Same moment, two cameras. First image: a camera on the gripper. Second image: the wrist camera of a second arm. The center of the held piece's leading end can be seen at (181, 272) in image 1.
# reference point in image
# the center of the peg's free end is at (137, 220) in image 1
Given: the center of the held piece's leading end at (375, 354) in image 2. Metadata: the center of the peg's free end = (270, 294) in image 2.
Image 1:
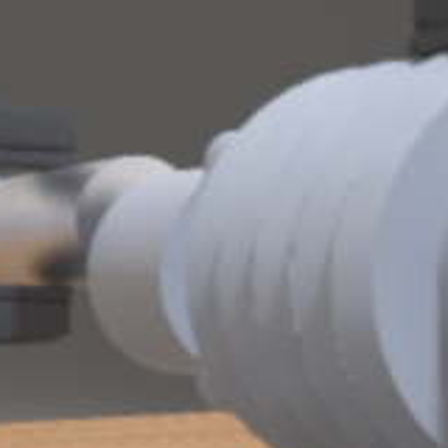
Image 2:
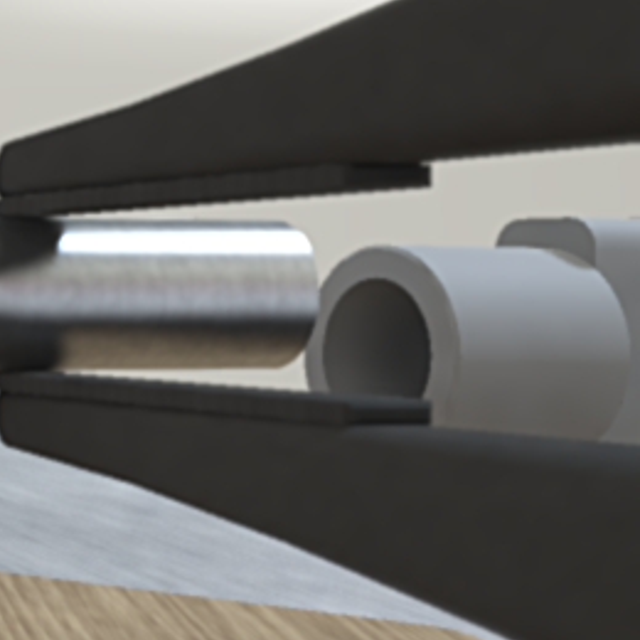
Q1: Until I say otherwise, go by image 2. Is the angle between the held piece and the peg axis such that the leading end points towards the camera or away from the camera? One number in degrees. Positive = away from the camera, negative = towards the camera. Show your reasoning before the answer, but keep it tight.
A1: Leading end at (375, 354)
20 mm back along its center line: (602, 355)
If it were straight, that would be at (611, 352)
The difference has a component of 9.0 px away from the camera
At about 10.66 px/mm, that's 9.0 / 10.66 = 0.8 mm
Its back end leans asin(0.8 / 20) = 2° that way, so its leading end points towards the camera
Answer: -2

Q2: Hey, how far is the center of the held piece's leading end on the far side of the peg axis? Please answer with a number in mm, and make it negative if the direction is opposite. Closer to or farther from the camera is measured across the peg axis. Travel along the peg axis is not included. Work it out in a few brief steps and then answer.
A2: Image 2: leading end at (375, 354), peg at (270, 294)
Image 1: leading end at (181, 272), peg at (137, 220)
Let g be the gap along the axis, d the offset away from image 2's camera, and s the offset downward in image 2
s ≈ 4.2 mm
In image 2 it looks 6.9 mm out along the axis: 0.81 g - 0.58 d + 0.01 s = 6.9
In image 1 it looks 3.0 mm out along the axis: 0.33 g + 0.93 d - 0.14 s = 3.0
Solving: g = 9.0 mm, d = 0.7 mm
Answer: 0.7
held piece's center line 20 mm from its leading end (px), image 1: (295, 273)
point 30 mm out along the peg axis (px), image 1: (285, 206)
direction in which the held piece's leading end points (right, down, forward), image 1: [-0.24, -0.04, 0.97]
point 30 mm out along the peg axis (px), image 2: (630, 294)
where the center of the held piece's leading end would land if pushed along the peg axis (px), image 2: (265, 355)
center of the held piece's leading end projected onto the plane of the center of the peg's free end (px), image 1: (142, 273)

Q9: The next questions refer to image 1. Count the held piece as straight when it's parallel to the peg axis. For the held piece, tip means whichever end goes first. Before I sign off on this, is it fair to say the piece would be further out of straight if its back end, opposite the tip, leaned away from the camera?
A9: Yes

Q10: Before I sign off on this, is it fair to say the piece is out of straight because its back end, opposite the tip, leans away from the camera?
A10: Yes
